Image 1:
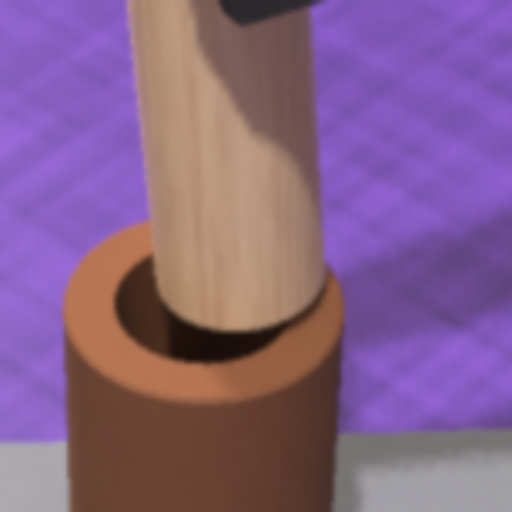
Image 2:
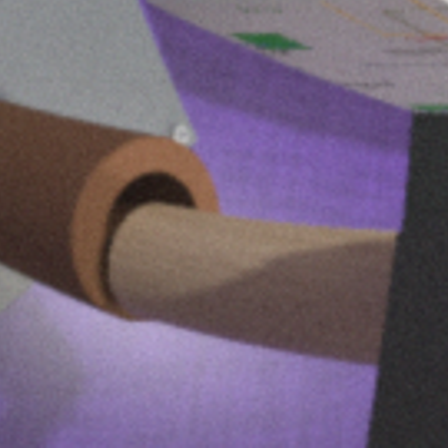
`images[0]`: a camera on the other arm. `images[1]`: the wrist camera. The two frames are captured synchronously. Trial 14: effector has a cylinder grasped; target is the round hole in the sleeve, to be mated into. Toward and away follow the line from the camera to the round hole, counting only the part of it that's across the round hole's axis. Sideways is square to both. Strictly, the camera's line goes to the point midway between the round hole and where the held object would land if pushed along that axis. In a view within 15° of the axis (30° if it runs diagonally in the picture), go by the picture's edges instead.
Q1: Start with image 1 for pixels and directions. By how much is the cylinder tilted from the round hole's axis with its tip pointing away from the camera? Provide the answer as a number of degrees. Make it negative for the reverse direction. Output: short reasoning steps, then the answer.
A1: Tip at [241, 272]
30 mm back along its center line: [221, 27]
If it were straight, that would be at [247, 28]
The difference has a component of 1.5 px away from the camera
At about 6.53 px/mm, that's 1.5 / 6.53 = 0.2 mm
Its rear end leans asin(0.2 / 30) = 0° that way
Answer: 0
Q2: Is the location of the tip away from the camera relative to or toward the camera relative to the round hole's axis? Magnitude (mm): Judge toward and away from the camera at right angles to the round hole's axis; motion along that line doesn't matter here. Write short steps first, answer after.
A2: Image 1: tip at [241, 272], round hole at [203, 302]
Image 2: tip at [153, 261], round hole at [154, 231]
Let g be the gap along the axis, d the offset away from image 1's camera, and s the offset to the right in image 1
s ≈ 3.8 mm
In image 1 it looks 3.0 mm out along the axis: 0.75 g + 0.66 d = 3.0
In image 2 it looks 4.4 mm across the axis (down is positive): 0.67 d + 0.74 s = 4.4
Solving: g = 1.9 mm, d = 2.4 mm
Answer: Away, 2.4 mm
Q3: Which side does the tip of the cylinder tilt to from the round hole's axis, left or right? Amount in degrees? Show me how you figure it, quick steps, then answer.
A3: Tip at [241, 272]
30 mm back along its center line: [221, 27]
If it were straight, that would be at [247, 28]
The difference has a component of 26.2 px left
At about 10.48 px/mm, that's 26.2 / 10.48 = 2.5 mm
Its rear end leans asin(2.5 / 30) = 5° that way, so its tip points right
Answer: Right, 5 degrees
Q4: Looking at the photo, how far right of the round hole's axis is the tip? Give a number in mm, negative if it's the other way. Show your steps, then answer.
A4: Tip at [241, 272], round hole at [203, 302]
Gap along the axis ≈ 2.0 mm
Pushed straight in, it lands at [240, 287]
Its miss has a component of 36.7 px right
Scale that way ≈ 9.71 px/mm
Offset = 36.7 / 9.71 = 3.8 mm
Answer: 3.8
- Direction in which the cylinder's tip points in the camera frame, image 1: [0.08, 0.62, 0.78]
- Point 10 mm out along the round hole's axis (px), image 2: [208, 245]
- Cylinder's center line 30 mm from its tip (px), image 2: [352, 295]
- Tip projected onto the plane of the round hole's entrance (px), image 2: [143, 258]
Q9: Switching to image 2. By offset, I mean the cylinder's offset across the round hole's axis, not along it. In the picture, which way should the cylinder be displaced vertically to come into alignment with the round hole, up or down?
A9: Up
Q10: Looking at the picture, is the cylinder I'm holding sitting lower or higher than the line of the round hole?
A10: lower
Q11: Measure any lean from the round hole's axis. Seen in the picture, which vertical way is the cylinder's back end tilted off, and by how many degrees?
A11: Up, 3°
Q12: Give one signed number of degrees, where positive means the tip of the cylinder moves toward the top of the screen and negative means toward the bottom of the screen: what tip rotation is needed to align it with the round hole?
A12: 3
